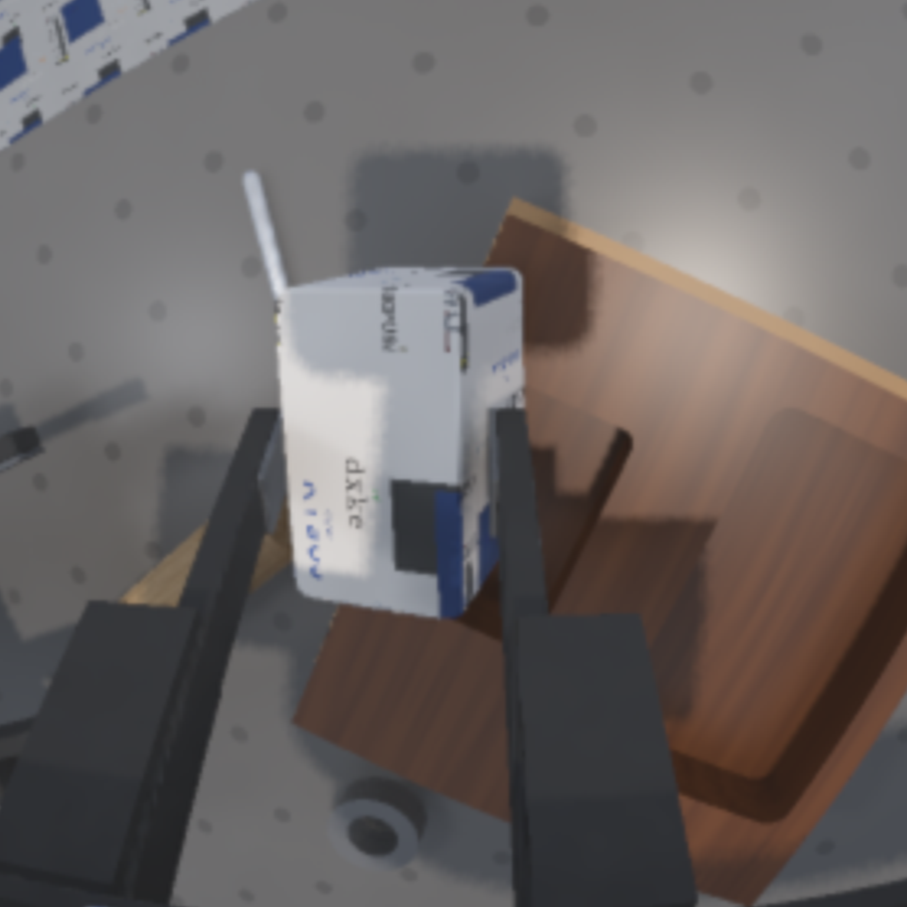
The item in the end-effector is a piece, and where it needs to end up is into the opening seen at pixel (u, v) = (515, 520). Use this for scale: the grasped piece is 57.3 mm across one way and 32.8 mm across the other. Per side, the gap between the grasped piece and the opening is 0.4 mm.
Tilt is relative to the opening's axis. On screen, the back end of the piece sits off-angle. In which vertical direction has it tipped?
Down
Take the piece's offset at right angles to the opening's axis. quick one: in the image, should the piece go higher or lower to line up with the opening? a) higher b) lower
b
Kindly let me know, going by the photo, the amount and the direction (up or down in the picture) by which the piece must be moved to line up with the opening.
Down, 28 mm
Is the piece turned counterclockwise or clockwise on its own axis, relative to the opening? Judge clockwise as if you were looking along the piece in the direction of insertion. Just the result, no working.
counterclockwise
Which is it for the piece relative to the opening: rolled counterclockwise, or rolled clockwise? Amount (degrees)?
23 degrees counterclockwise
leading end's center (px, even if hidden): [449, 400]
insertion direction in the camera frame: [0.16, -0.10, 0.98]
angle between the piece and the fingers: 25 degrees
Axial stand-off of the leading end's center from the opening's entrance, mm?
Hard to tell at this size: probably 0 to 15 mm. A closer look would help.
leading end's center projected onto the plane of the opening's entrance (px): [453, 397]
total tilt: 10 degrees
